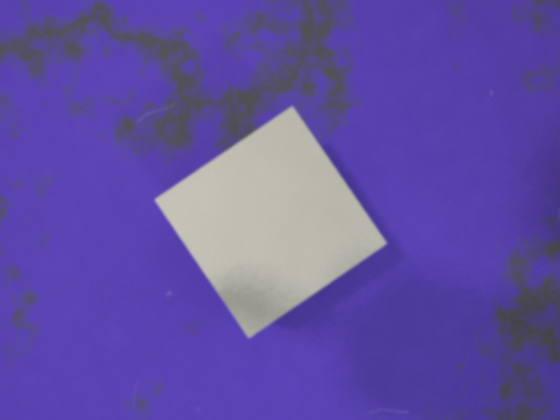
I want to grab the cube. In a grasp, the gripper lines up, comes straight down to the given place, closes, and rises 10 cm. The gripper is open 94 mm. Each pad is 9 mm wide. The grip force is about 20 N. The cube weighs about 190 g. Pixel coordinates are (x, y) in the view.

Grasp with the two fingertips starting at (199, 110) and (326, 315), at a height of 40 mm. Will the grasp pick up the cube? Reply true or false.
true
